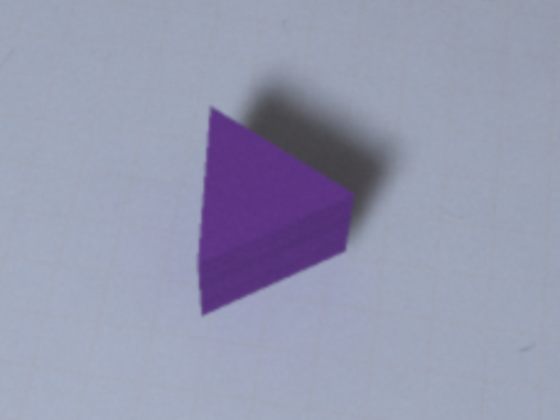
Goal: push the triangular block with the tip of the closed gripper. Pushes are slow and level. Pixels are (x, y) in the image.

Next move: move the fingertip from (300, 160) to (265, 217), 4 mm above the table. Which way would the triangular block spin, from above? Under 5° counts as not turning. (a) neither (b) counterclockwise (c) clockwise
a
